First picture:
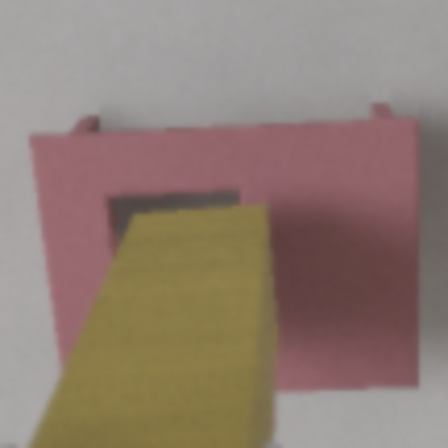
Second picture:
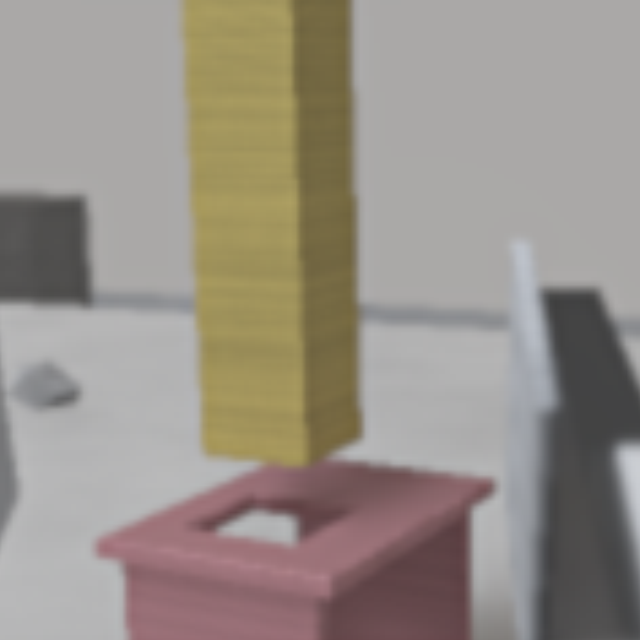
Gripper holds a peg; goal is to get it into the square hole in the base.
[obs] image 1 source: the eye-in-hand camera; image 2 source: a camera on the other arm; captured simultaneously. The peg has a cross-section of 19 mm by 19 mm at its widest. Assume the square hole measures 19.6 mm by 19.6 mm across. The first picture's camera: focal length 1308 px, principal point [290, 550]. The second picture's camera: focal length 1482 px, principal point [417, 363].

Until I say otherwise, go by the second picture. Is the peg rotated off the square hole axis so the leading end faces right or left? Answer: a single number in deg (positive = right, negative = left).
0

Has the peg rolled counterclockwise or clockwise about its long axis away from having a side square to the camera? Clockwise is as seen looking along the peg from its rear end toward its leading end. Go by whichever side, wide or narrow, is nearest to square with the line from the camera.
Clockwise

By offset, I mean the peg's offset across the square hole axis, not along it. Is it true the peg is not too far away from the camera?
No

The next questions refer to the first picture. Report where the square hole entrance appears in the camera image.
[180, 258]

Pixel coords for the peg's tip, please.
[207, 273]

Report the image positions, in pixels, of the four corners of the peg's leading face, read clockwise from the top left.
[134, 213], [266, 203], [277, 330], [151, 340]

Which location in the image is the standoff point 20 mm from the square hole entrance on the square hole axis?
[170, 296]

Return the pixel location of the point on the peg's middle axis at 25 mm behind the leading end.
[196, 325]

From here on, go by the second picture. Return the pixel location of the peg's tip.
[284, 447]

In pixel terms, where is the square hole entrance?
[272, 517]

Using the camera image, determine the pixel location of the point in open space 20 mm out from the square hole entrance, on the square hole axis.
[268, 396]

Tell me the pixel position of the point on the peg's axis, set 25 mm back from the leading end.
[278, 295]

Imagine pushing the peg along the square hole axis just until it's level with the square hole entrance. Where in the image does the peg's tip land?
[285, 509]

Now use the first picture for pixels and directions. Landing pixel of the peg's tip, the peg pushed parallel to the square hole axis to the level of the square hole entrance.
[211, 254]

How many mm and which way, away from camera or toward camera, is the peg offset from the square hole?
1.8 mm toward the camera.
